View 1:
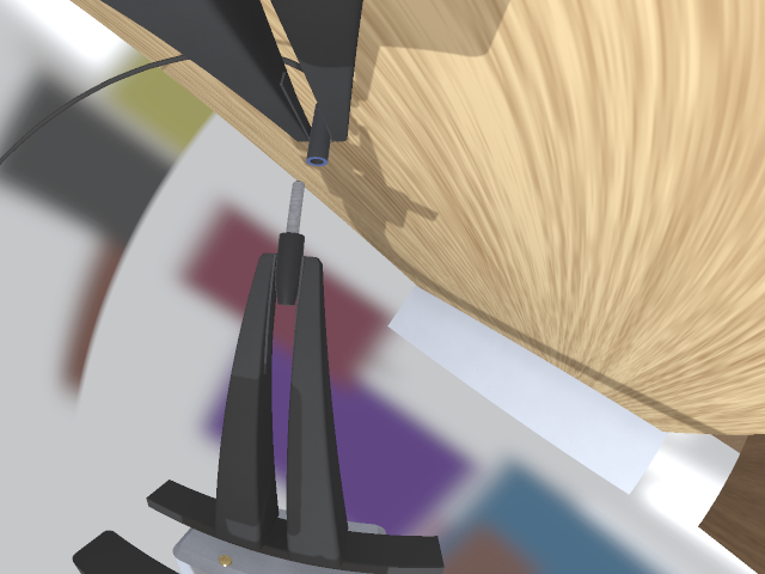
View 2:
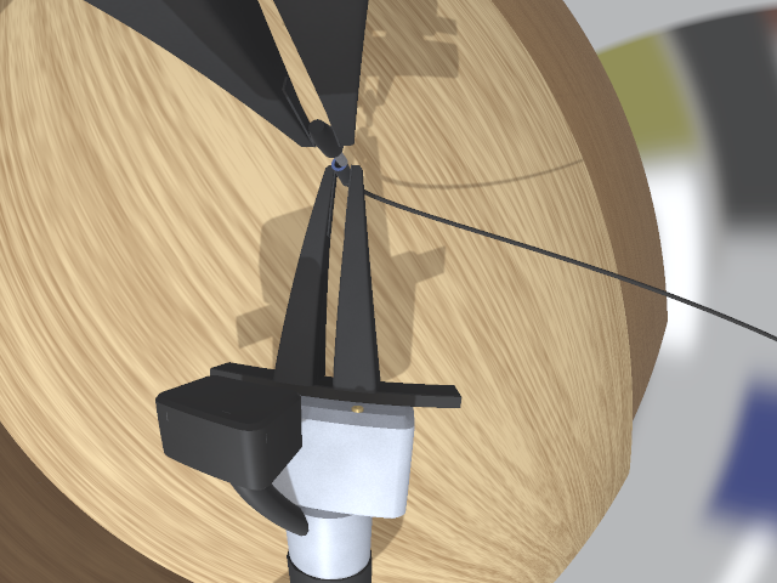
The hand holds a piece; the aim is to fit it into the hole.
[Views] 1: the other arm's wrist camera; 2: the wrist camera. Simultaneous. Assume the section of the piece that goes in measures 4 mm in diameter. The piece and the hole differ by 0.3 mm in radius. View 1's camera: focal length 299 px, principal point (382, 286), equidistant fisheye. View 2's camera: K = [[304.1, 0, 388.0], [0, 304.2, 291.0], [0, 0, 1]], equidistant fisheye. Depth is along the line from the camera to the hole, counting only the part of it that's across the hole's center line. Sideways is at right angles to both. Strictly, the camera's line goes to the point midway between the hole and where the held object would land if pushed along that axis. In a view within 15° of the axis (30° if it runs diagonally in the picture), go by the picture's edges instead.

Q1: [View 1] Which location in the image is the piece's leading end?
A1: (299, 182)

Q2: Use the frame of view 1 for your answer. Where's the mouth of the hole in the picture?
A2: (316, 161)

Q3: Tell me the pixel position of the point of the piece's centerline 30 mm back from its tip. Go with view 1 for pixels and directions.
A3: (288, 275)

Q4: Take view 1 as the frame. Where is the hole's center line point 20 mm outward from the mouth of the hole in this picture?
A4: (310, 218)

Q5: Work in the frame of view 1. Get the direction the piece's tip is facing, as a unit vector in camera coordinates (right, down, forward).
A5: [0.04, -0.99, 0.13]

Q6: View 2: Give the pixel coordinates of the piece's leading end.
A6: (343, 162)

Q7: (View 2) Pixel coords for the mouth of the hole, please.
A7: (339, 163)

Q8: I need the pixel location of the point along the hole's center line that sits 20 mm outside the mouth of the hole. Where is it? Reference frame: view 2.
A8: (328, 145)

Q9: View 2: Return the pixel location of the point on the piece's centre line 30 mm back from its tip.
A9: (323, 136)

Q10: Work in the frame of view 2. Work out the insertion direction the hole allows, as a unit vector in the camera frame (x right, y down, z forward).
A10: [0.06, -0.02, 1.00]

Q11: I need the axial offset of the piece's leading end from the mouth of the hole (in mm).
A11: 9.0 mm

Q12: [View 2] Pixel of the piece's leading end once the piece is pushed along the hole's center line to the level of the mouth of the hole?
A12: (347, 169)

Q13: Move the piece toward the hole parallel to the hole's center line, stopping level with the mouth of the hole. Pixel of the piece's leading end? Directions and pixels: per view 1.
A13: (302, 157)

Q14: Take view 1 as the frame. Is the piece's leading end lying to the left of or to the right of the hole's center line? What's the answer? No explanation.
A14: Left

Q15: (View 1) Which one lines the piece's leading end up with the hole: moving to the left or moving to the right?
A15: Right

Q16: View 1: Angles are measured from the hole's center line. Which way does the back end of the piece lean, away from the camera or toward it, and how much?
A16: Toward the camera, 6 degrees.

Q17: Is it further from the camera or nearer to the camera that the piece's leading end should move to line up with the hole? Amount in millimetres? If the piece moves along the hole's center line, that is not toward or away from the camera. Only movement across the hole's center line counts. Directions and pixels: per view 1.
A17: Further, 1.9 mm

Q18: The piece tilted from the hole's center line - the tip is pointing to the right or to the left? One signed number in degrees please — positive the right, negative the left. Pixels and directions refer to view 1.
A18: 1

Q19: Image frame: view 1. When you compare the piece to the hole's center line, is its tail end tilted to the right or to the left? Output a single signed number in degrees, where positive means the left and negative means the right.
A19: 1
